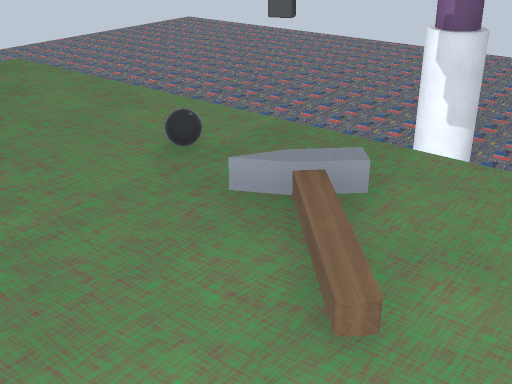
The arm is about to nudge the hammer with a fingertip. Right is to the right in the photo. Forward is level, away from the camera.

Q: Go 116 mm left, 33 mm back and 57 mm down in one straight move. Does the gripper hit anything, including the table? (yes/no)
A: no
